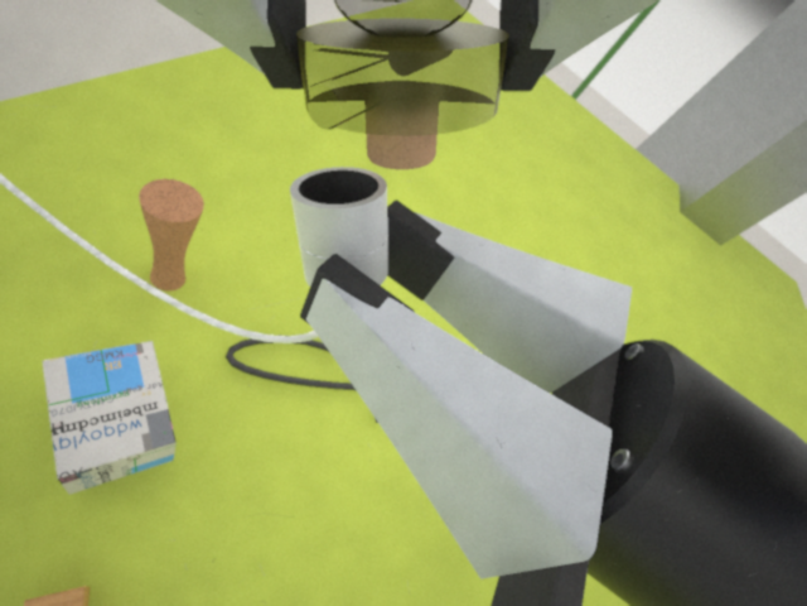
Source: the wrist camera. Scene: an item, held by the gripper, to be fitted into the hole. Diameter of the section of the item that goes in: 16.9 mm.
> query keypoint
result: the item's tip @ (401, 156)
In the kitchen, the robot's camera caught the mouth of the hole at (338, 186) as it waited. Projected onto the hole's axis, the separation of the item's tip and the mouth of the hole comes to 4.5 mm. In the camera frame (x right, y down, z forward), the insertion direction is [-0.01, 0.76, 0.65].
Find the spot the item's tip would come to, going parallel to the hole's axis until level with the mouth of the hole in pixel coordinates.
(401, 174)

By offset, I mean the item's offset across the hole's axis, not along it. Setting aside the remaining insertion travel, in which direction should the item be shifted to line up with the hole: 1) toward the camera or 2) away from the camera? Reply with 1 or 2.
1

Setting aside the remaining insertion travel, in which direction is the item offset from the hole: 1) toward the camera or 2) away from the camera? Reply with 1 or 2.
2

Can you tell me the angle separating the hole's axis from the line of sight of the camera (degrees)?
66

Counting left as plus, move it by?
15.4 mm

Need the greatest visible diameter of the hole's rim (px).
80

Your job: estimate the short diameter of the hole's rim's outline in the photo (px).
34

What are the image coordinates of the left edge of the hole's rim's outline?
(298, 186)

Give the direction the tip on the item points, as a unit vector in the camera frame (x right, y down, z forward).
[-0.01, 0.76, 0.65]

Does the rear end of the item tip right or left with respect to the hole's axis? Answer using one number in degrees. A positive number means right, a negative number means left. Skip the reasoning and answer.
0
